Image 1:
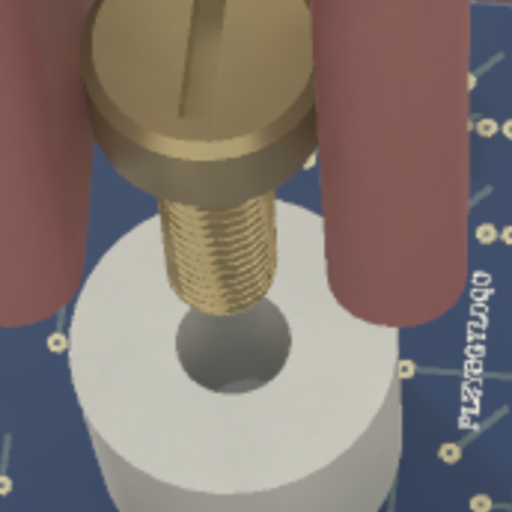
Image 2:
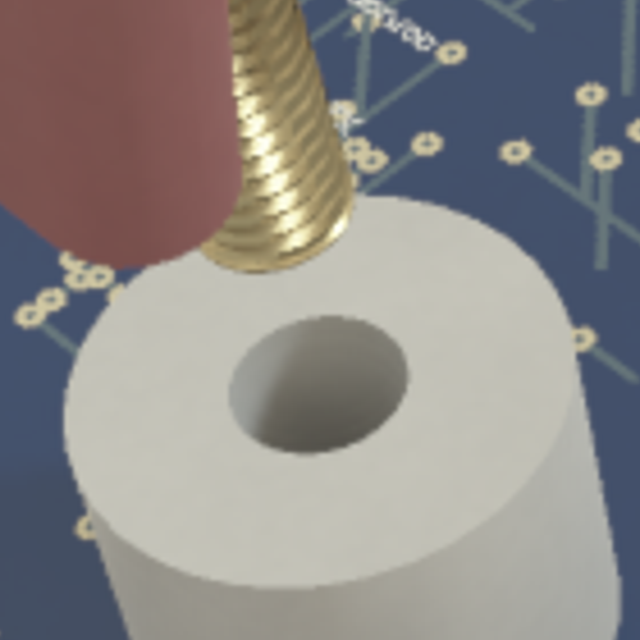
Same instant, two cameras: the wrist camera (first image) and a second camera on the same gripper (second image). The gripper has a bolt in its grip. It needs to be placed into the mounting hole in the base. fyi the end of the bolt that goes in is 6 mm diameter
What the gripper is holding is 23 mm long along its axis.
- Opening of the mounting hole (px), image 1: [233, 341]
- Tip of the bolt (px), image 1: [222, 267]
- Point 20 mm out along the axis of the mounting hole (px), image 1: [202, 171]
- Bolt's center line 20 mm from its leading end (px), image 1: [206, 76]
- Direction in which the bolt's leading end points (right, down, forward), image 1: [-0.06, 0.35, 0.93]
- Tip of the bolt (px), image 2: [272, 212]
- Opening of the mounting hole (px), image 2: [318, 384]
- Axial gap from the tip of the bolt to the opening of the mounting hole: 9.1 mm
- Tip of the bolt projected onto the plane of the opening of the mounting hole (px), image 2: [318, 387]
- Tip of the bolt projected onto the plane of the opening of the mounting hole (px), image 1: [235, 339]
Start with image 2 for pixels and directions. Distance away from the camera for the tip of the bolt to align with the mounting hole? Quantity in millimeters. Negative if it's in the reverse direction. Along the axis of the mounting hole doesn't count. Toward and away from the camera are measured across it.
0.1
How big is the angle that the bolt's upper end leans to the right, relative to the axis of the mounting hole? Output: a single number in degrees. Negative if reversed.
-2.2
